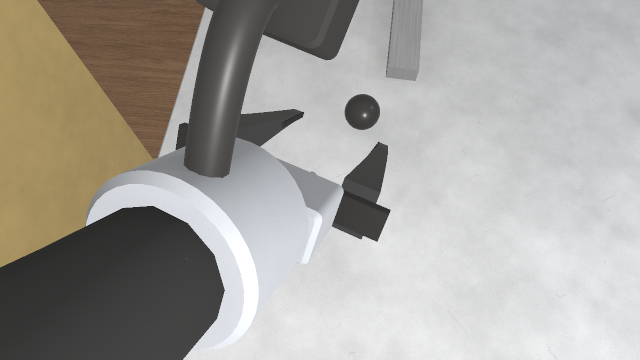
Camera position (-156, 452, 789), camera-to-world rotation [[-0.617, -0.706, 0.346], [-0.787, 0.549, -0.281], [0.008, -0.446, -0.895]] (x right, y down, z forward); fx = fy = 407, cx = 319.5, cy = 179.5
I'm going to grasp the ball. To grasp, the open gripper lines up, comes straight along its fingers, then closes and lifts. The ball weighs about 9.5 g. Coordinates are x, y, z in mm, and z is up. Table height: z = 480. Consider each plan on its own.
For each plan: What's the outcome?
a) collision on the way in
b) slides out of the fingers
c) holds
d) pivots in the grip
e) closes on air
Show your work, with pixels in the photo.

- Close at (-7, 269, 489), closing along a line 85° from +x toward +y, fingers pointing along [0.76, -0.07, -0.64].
Open fingertips: (347, 114) and (399, 86)
Their height above the table: 9 mm
Way in: a finger hits the ball at (359, 119).
Answer: a

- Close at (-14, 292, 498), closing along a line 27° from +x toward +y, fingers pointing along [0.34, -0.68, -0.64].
Open fingertips: (329, 100) and (392, 124)
Their height above the table: 18 mm
Way in: clear.
The fingers overlap it by 12 mm from their tips.
Width at the pads: 29 mm
Once gripped, the pads press on it about 20° from head-on.
Weight: about 9.5 g
Center of mass: (362, 112)
The pads can hold that.
Answer: c

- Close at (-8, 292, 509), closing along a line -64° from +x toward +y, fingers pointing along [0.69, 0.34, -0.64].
Open fingertips: (344, 126) and (371, 75)
Their height above the table: 29 mm
Way in: clear.
The fingers overlap it by 6 mm from their tips.
They meet a corner or a slope.
That's too steep for friction to hold.
Answer: b

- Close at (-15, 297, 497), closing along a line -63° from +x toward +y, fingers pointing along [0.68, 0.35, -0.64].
Open fingertips: (344, 142) and (370, 91)
Their height above the table: 17 mm
Way in: clear.
The fingers overlap it by 16 mm from their tips.
Width at the pads: 31 mm
Once gripped, the pads press on it head-on.
Weight: about 9.5 g
Center of mass: (362, 112)
The pads can hold that.
Answer: c

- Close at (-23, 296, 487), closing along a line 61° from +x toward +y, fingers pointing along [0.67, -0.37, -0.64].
Open fingertips: (329, 132) and (395, 124)
Their height above the table: 7 mm
Way in: clear.
The fingers overlap it by 7 mm from their tips.
They meet a corner or a slope.
That's too steep for friction to hold.
Answer: b

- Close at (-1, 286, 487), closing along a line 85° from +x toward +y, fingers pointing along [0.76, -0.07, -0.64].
Open fingertips: (328, 121) and (381, 92)
Their height above the table: 7 mm
Way in: clear.
The fingers overlap it by 31 mm from their tips.
Width at the pads: 30 mm
Once gripped, the pads press on it head-on.
Weight: about 9.5 g
Center of mass: (362, 112)
The pads can hold that.
Answer: c
